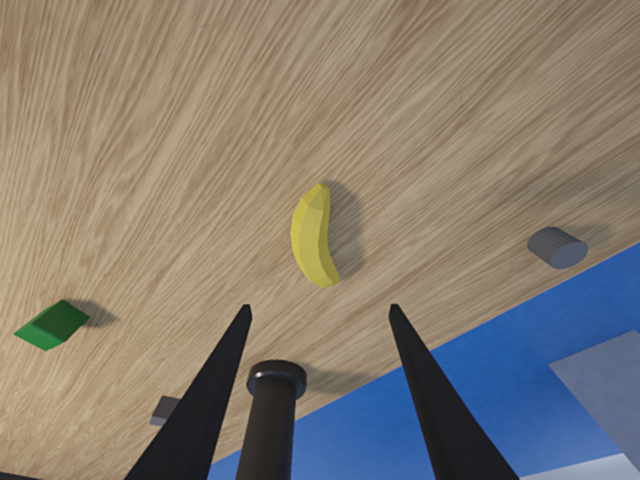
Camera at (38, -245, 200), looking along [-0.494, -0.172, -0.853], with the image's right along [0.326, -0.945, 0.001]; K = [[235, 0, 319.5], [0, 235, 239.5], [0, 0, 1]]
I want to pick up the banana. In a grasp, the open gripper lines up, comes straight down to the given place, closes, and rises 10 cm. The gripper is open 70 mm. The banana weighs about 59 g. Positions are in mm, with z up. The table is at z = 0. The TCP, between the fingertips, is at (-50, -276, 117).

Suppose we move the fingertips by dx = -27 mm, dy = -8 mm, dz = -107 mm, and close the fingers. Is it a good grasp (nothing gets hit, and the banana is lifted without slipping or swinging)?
Yes

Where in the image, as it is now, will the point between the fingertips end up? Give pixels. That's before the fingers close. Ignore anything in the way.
(318, 243)
